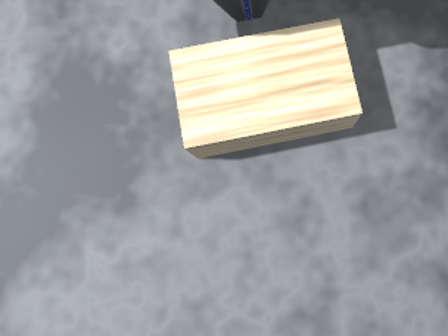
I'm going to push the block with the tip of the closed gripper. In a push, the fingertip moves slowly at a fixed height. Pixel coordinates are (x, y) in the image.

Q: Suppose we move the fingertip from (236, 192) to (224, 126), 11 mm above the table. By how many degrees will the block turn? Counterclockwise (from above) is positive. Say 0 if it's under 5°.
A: -20

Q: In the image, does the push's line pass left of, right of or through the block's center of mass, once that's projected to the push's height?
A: Left of it

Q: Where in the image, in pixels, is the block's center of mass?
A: (265, 91)

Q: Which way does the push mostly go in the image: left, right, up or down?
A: up
